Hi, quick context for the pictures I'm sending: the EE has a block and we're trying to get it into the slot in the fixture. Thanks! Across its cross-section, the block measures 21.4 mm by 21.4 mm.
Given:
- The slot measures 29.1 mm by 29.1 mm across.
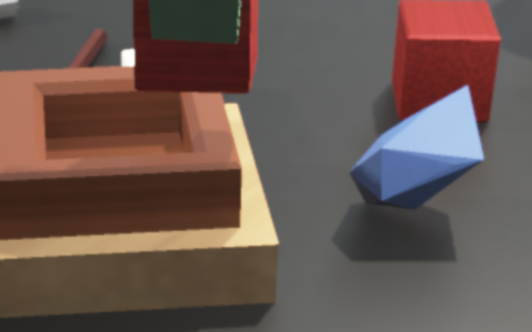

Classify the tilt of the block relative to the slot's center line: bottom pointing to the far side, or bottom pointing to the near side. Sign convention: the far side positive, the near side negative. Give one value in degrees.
-9
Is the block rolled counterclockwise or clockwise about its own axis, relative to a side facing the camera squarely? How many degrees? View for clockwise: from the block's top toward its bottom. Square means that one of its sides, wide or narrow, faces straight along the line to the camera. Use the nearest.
6 degrees clockwise
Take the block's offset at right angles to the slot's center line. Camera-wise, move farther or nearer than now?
Farther
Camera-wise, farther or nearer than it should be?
Nearer
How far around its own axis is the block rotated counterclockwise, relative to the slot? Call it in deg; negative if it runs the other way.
-12
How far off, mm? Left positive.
-16.2 mm
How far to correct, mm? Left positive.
16.2 mm
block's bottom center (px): (197, 76)
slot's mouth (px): (115, 115)
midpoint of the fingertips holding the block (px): (202, 1)
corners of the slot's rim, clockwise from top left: (42, 86), (179, 80), (195, 147), (45, 154)
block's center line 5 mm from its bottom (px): (197, 51)
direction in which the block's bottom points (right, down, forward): [0.02, 0.92, 0.39]
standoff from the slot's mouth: 13.3 mm
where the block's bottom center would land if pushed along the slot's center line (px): (196, 137)
